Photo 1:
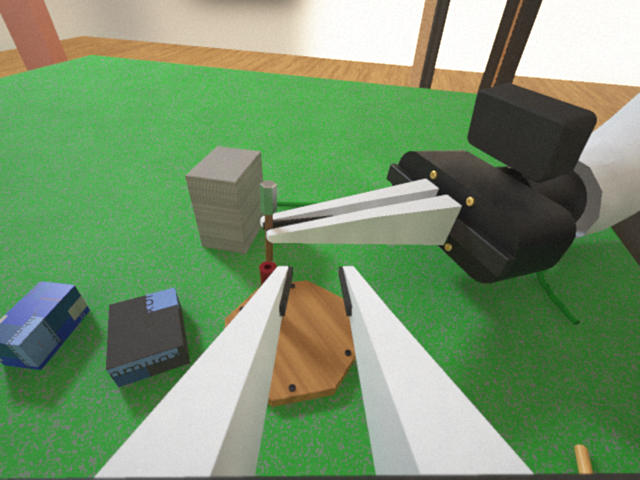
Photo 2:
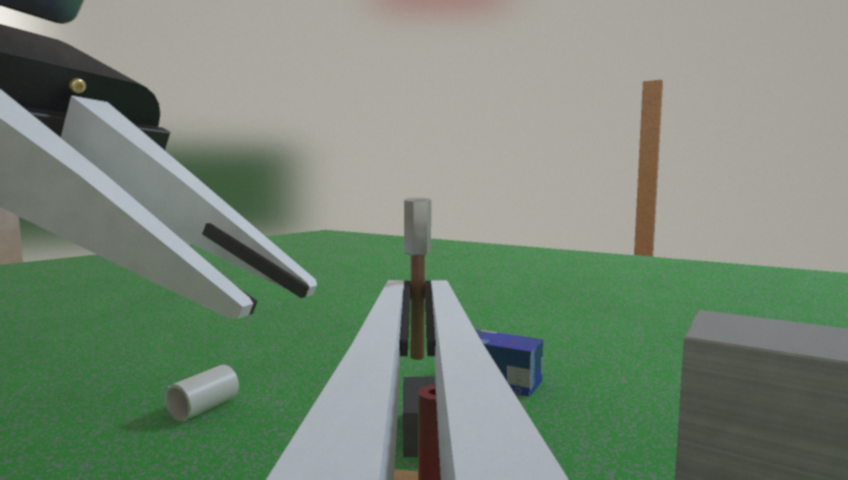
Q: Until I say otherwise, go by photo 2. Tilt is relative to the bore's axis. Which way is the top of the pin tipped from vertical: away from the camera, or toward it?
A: toward
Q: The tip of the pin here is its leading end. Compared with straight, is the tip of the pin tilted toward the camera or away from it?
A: The tip is tilted 3.1° away from the camera.
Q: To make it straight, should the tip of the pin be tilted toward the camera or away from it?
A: The tip should be tilted 3.1° toward the camera.
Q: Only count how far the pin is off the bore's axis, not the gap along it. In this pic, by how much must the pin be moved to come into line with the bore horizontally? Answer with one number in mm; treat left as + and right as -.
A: -5.3 mm
